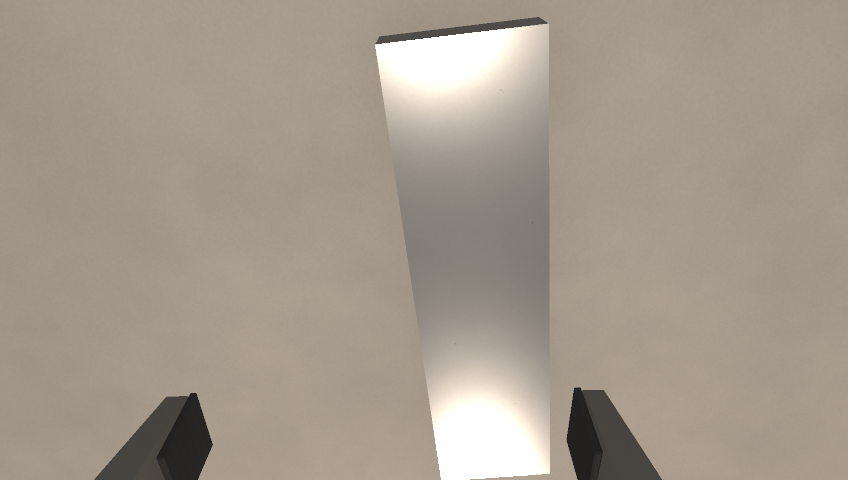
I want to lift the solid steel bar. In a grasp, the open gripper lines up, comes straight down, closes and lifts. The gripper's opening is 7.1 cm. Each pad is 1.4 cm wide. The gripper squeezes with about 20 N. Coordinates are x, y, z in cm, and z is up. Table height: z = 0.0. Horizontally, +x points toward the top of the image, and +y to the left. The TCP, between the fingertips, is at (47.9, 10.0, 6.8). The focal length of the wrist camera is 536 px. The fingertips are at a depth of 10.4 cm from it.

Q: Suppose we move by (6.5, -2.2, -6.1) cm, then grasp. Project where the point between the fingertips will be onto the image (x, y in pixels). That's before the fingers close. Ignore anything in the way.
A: (488, 20)

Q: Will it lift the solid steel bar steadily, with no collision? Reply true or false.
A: false

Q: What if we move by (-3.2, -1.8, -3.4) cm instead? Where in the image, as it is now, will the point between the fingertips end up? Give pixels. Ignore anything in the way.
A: (462, 405)

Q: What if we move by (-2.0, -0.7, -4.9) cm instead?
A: (425, 336)
